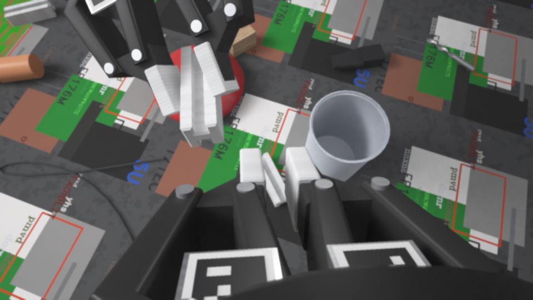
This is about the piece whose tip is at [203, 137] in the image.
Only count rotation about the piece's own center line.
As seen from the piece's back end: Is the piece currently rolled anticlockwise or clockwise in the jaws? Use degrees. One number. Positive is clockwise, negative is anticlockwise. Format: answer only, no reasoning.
-18
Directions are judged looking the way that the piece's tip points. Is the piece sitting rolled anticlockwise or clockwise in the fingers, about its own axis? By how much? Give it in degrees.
18 deg anticlockwise
